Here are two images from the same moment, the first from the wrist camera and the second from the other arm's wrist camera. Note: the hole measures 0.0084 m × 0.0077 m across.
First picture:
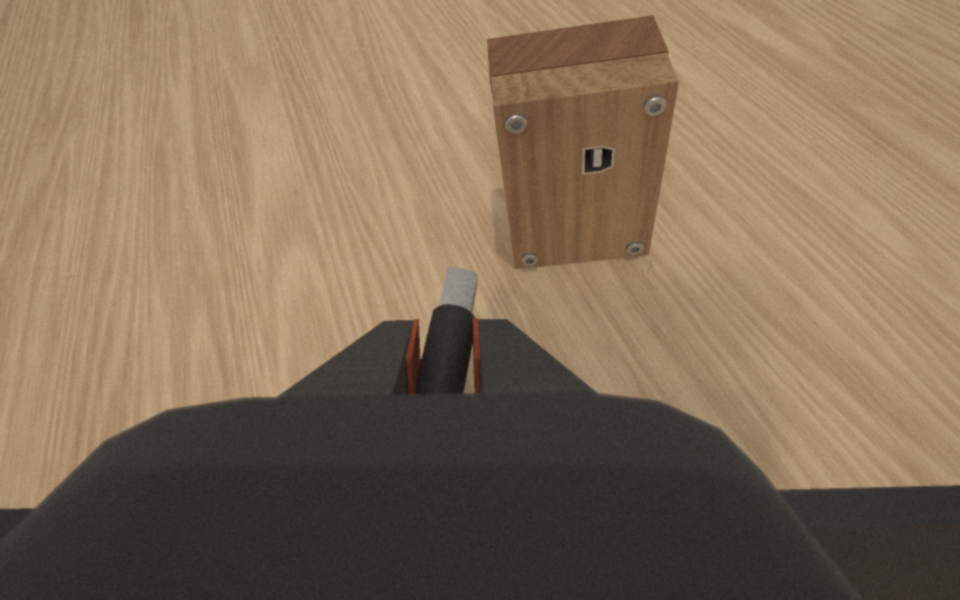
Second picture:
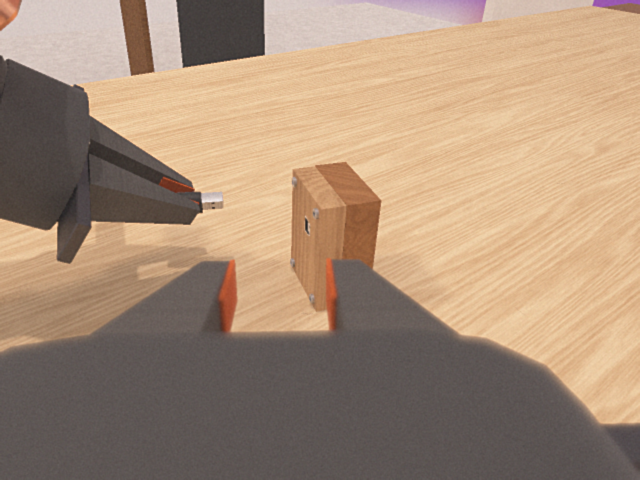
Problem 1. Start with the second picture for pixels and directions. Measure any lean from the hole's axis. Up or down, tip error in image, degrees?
Down 4°
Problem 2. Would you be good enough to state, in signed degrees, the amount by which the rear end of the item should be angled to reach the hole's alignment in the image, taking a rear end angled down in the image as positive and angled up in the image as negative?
+4°
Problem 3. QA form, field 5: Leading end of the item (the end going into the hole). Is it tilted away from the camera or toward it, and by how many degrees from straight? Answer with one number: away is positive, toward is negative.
-10°
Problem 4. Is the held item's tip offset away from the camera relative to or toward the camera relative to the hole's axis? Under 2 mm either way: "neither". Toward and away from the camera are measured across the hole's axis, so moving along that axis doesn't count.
away
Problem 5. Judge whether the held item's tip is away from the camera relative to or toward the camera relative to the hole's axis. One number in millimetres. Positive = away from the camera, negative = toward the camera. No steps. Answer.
33.0
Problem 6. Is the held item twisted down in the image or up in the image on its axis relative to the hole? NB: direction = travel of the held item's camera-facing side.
down
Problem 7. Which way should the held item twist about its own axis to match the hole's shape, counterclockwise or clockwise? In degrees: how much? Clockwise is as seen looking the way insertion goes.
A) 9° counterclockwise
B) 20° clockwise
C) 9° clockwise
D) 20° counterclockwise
A
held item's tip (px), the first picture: [463, 277]
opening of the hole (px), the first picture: [598, 159]
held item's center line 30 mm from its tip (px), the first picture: [440, 388]
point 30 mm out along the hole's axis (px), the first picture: [616, 237]
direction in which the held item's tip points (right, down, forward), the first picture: [0.14, -0.83, 0.54]
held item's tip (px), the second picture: [223, 200]
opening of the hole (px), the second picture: [307, 226]
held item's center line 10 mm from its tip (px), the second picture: [205, 202]
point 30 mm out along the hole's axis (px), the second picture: [253, 235]
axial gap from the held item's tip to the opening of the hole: 38.2 mm
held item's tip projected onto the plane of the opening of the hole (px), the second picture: [286, 192]
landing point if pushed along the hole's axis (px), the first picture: [462, 174]
